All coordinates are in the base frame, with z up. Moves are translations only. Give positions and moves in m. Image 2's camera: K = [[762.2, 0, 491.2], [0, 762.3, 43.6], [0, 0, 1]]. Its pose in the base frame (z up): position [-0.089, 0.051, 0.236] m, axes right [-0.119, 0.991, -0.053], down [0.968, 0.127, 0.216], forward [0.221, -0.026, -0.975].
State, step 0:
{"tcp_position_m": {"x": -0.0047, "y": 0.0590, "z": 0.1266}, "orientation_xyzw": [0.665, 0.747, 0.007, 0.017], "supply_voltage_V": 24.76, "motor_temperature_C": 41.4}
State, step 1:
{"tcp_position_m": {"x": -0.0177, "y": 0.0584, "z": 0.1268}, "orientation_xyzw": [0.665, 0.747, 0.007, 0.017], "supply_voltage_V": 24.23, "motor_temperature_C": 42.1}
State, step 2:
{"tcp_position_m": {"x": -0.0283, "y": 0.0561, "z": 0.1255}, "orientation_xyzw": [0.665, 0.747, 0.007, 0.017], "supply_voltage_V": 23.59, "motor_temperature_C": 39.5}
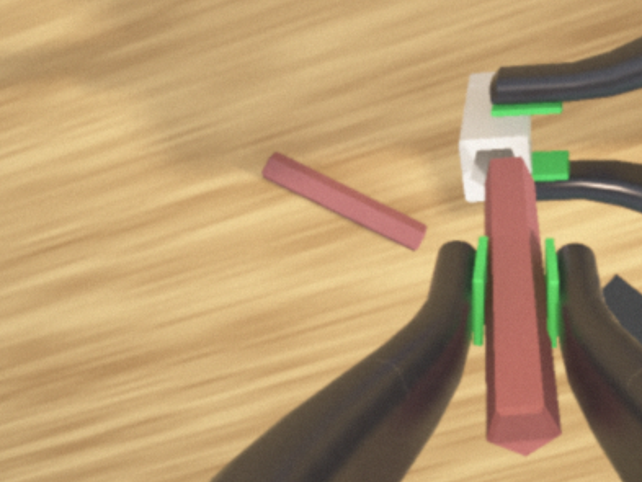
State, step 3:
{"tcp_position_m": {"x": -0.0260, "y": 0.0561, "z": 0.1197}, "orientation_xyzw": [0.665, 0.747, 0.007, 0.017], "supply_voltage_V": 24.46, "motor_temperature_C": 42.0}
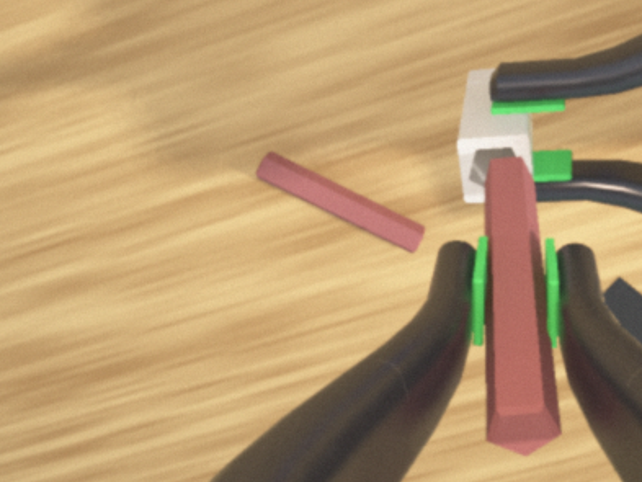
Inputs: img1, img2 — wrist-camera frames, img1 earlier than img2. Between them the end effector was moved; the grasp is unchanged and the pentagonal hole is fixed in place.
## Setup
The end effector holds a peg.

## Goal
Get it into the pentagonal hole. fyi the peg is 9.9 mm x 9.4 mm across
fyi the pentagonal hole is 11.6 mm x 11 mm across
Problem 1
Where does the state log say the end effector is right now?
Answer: {"x": -0.0260, "y": 0.0561, "z": 0.1197}
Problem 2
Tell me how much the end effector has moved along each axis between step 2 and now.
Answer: {"x": 0.0023, "y": 0.0000, "z": -0.0058}
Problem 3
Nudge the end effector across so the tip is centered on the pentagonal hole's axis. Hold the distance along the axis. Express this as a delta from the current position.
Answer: {"x": 0.0007, "y": -0.0024, "z": 0.0000}
